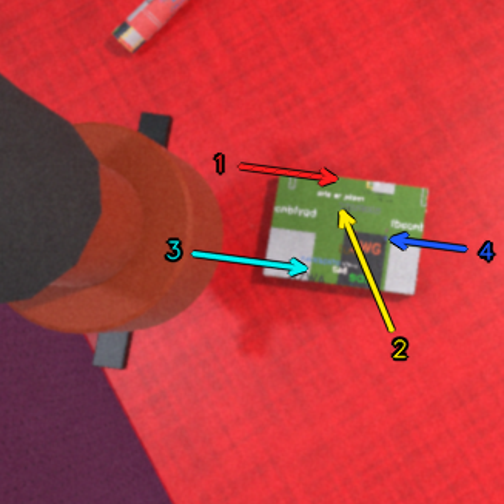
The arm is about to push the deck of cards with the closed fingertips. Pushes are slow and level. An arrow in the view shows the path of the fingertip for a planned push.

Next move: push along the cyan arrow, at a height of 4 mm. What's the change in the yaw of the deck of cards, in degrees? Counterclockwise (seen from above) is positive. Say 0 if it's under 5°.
10
